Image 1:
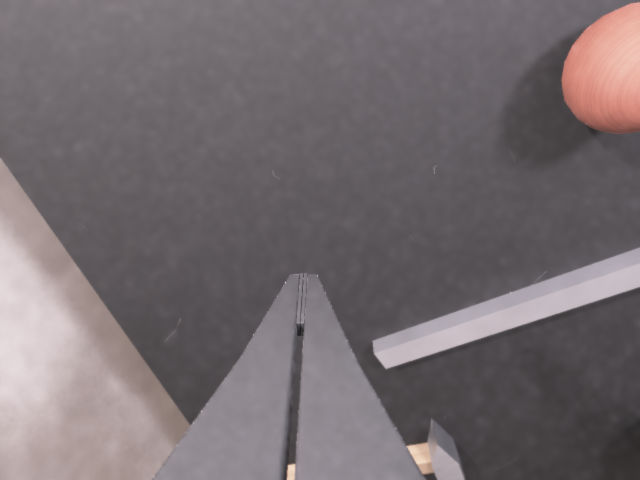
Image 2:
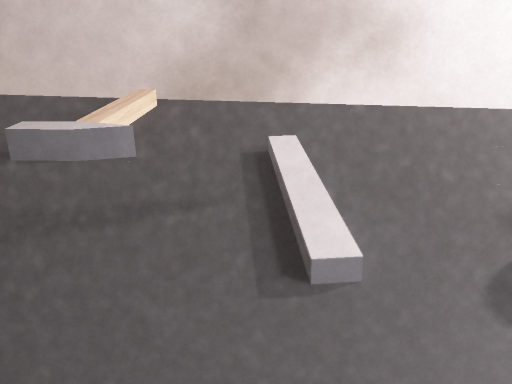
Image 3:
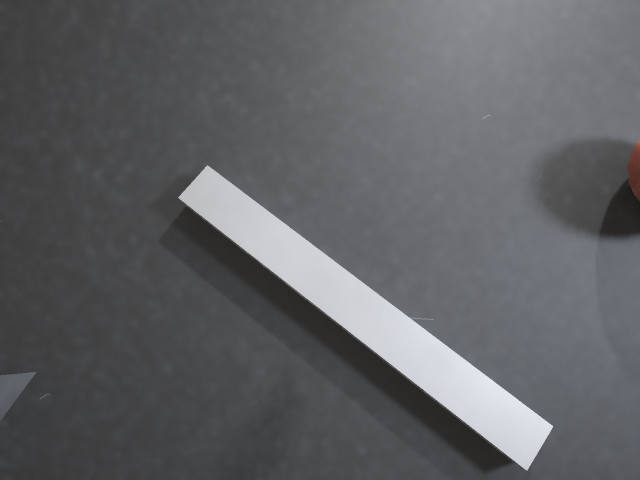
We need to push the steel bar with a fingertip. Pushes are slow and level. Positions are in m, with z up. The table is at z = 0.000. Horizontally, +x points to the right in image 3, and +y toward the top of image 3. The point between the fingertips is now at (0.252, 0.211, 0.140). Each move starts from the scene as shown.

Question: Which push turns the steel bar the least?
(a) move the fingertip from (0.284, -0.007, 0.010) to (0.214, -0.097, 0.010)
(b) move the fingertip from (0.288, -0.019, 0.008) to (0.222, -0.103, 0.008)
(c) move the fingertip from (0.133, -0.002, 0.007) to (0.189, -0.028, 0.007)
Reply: (c)
